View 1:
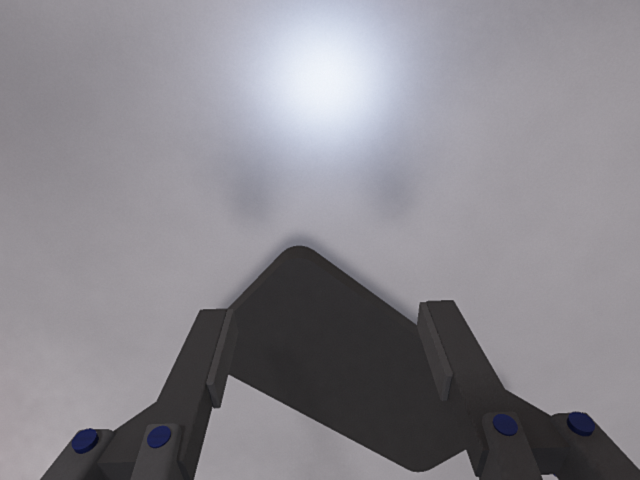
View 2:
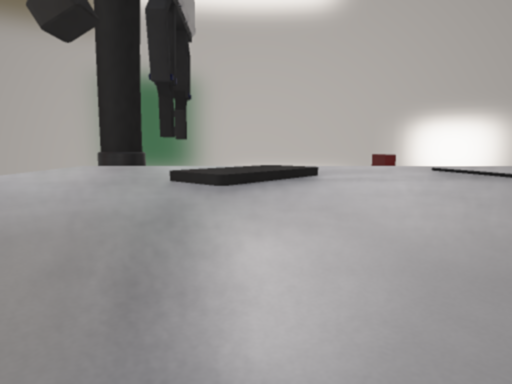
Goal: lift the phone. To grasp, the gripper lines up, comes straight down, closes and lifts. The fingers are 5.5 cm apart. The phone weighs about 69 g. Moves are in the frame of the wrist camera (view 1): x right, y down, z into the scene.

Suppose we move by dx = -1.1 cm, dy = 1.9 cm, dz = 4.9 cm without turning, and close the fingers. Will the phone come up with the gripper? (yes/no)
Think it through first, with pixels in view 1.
Open fingertips: (235, 340) and (363, 335)
Their height above the table: 0.4 cm
Way in: a finger hits the phone at (230, 340).
Answer: no

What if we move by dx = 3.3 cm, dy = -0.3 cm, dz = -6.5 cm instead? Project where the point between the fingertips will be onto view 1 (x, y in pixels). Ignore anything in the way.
(573, 390)

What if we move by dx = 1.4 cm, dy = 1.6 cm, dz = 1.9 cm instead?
(365, 352)

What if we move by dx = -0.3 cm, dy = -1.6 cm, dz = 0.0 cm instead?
(317, 262)

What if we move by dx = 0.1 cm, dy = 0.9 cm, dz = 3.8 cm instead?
(326, 321)
